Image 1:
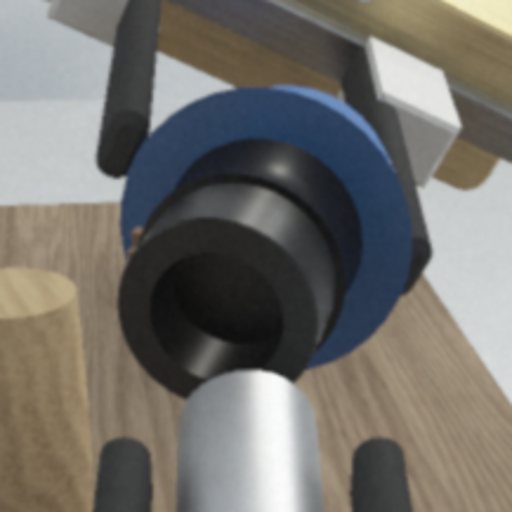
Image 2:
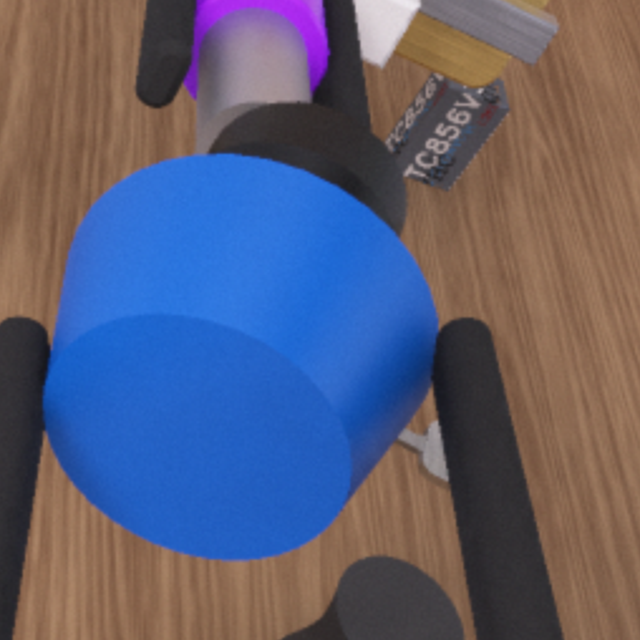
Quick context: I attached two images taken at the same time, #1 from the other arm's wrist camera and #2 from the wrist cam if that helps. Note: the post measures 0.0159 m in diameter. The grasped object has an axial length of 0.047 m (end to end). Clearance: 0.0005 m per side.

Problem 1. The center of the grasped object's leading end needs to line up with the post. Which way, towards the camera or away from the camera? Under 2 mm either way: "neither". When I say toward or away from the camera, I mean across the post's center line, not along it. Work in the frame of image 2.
away

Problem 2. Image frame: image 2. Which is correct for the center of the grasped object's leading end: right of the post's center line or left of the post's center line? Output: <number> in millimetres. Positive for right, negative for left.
+5.8

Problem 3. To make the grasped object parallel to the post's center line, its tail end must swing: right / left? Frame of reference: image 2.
right

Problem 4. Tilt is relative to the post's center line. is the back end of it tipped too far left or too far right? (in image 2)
left

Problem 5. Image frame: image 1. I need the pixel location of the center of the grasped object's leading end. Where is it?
(215, 318)

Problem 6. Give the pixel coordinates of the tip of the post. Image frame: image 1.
(247, 428)

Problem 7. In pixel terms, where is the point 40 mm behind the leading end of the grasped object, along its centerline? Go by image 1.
(281, 206)

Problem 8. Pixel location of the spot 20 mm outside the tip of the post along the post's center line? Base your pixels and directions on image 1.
(244, 335)

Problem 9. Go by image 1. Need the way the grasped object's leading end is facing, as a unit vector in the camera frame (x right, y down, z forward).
[-0.23, 0.53, -0.82]

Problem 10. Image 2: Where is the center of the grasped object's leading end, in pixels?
(304, 194)

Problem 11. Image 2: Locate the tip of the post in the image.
(255, 156)

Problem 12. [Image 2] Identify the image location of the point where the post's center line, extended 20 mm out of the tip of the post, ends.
(257, 241)

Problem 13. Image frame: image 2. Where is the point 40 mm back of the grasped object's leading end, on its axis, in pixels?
(212, 401)

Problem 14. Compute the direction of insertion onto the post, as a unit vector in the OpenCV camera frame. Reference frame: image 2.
[0.01, -0.63, 0.78]

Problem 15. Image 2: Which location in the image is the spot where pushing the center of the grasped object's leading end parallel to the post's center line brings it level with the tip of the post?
(299, 132)

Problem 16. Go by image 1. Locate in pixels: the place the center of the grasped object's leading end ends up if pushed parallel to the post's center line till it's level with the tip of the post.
(215, 388)

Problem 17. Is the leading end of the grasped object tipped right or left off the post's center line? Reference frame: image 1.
left

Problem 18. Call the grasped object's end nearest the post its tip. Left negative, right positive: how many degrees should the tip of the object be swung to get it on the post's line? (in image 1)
14°
